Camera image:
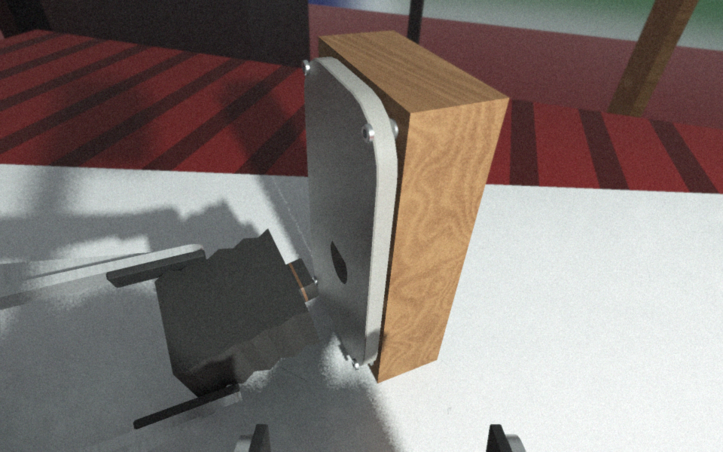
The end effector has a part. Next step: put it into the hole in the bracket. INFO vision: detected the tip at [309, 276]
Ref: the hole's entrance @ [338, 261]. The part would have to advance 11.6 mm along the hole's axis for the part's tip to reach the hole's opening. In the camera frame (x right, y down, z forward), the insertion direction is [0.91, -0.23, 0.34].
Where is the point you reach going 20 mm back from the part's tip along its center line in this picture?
[253, 302]
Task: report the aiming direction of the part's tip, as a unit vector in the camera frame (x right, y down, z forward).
[0.89, -0.40, 0.24]
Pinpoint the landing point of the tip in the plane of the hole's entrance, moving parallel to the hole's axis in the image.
[341, 267]
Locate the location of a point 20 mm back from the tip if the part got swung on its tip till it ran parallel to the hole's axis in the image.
[250, 293]
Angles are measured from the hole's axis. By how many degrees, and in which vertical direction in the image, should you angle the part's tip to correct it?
9° down
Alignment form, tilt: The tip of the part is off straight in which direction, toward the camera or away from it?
The tip is off straight by 6° toward the camera.
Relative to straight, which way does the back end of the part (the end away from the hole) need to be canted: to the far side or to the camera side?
Camera side
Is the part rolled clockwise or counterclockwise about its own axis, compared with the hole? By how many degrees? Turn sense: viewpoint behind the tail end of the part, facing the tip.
5 degrees clockwise
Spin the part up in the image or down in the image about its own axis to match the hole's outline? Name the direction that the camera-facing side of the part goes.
up
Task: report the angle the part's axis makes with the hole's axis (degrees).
11
